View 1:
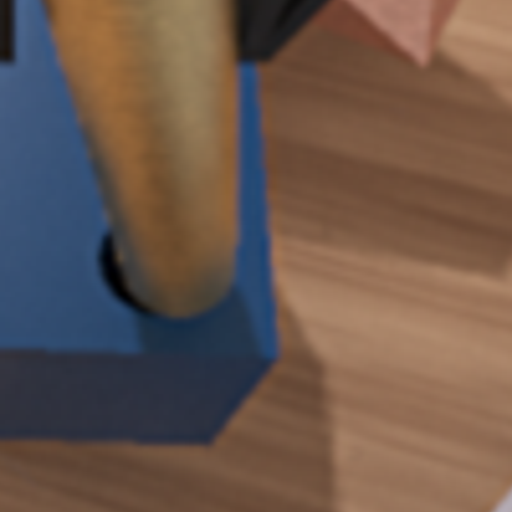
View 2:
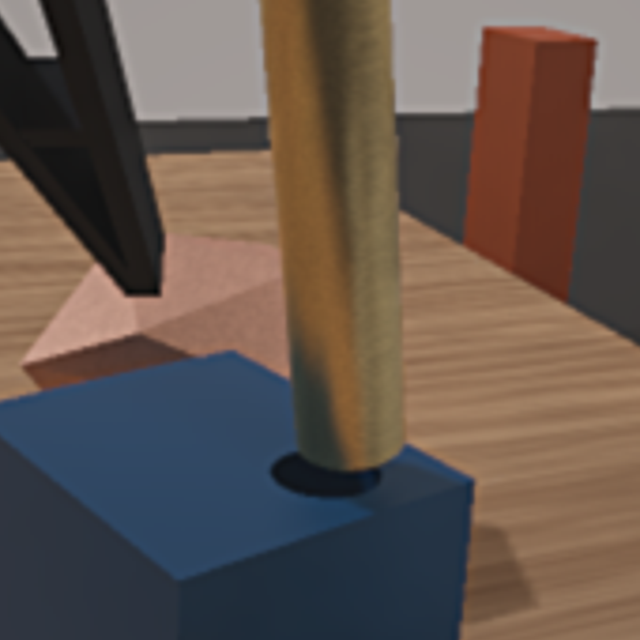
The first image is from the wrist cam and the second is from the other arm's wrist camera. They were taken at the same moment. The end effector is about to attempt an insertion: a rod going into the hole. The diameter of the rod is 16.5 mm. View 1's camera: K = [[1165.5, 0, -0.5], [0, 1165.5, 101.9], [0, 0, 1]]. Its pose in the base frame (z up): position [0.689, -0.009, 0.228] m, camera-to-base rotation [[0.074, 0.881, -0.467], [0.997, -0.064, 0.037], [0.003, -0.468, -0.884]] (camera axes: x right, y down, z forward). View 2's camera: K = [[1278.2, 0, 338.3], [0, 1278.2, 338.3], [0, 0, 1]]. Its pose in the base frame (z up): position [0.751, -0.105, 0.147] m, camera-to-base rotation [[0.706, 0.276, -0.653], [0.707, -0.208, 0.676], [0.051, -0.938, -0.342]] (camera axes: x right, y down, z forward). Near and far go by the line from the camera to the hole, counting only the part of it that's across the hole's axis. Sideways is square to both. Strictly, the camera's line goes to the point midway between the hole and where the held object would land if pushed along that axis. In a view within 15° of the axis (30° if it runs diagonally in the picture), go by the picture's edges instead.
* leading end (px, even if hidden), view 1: [179, 263]
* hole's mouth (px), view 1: [154, 260]
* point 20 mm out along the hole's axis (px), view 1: [172, 209]
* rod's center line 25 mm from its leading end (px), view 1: [170, 205]
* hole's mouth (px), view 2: [325, 472]
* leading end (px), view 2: [351, 444]
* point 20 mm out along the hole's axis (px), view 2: [332, 347]
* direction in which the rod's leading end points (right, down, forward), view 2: [0.05, 0.87, 0.49]
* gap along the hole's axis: 5 mm
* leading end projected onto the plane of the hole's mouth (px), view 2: [349, 472]
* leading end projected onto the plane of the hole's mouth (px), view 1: [174, 274]

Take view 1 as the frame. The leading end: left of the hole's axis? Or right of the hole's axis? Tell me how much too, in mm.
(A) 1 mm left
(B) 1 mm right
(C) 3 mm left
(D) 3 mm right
D

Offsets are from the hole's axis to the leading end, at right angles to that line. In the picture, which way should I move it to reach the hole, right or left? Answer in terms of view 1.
left

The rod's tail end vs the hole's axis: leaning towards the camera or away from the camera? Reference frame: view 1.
towards

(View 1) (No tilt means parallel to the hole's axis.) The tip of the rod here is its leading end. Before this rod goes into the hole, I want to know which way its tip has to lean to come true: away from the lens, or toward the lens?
Toward the lens

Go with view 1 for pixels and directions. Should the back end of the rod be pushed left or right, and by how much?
Right, 8°

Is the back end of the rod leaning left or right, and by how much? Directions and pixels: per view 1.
Left, 8°
